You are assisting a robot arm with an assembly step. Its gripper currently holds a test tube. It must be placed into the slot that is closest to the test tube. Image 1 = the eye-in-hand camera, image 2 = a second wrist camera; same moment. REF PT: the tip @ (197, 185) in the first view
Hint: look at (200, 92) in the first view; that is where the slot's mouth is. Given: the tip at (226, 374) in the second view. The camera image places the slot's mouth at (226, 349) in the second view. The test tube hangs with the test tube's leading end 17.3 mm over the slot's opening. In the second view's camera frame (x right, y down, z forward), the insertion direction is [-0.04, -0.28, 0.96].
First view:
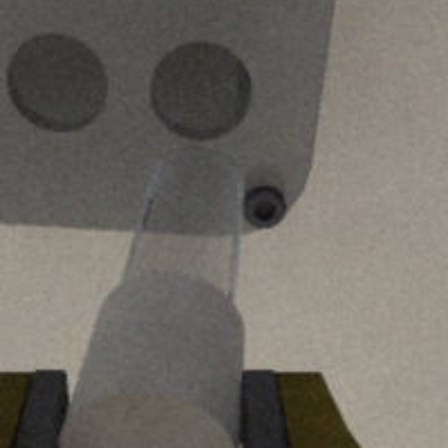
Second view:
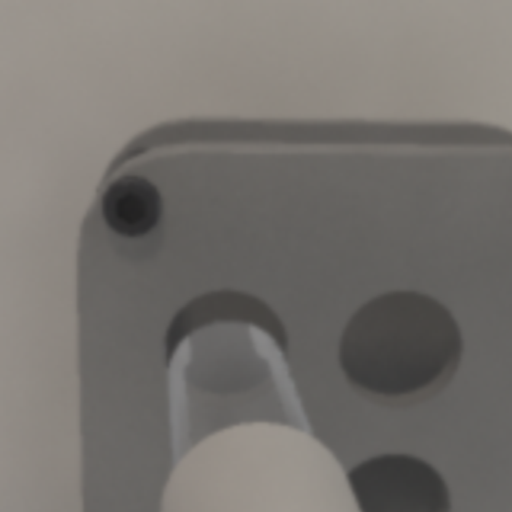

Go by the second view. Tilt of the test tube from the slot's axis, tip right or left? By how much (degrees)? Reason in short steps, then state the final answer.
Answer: Tip at (226, 374)
20 mm back along its center line: (248, 473)
If it were straight, that would be at (232, 479)
The difference has a component of 16.1 px right
At about 14.86 px/mm, that's 16.1 / 14.86 = 1.1 mm
Its tail end leans asin(1.1 / 20) = 3° that way, so its tip points left
Final answer: 3° left

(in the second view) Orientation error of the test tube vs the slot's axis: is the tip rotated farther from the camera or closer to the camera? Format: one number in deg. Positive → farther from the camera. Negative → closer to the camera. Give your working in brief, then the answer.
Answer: Tip at (226, 374)
20 mm back along its center line: (248, 473)
If it were straight, that would be at (232, 479)
The difference has a component of 5.6 px closer to the camera
At about 13.55 px/mm, that's 5.6 / 13.55 = 0.4 mm
Its tail end leans asin(0.4 / 20) = 1° that way, so its tip points farther from the camera
Final answer: 1

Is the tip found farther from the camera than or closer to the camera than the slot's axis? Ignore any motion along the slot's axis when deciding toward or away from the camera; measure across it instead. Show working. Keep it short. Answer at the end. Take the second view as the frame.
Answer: The second view: tip at (226, 374), slot at (226, 349)
The first view: tip at (197, 185), slot at (200, 92)
Let g be the gap along the axis, d the offset away from the second view's camera, and s the offset to the right in the second view
s ≈ 0.0 mm
In the second view it looks 2.1 mm out along the axis: 0.33 g + 0.94 d = 2.1
In the first view it looks 9.5 mm out along the axis: 0.34 g - 0.94 d + 0.07 s = 9.5
Solving: g = 17.3 mm, d = -3.8 mm
Final answer: closer
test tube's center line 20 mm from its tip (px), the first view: (177, 291)
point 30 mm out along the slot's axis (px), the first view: (192, 207)
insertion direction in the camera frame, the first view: [0.05, -0.55, 0.83]
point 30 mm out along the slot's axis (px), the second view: (233, 484)
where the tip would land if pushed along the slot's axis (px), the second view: (223, 311)
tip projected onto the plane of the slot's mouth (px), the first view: (201, 123)
